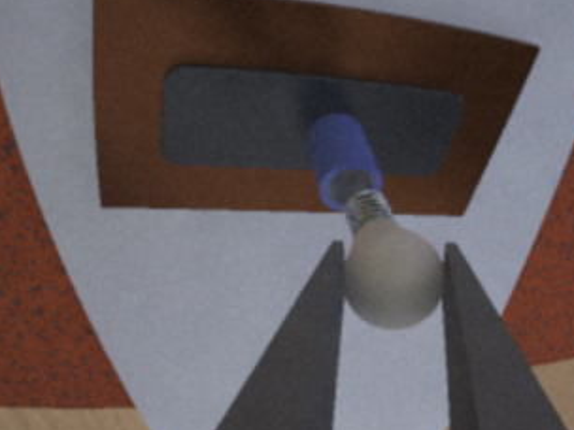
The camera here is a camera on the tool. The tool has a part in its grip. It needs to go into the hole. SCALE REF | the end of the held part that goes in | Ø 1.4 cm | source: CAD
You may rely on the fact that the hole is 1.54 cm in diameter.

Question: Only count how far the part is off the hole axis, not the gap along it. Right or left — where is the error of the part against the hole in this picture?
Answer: Right
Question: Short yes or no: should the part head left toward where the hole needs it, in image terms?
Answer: Yes
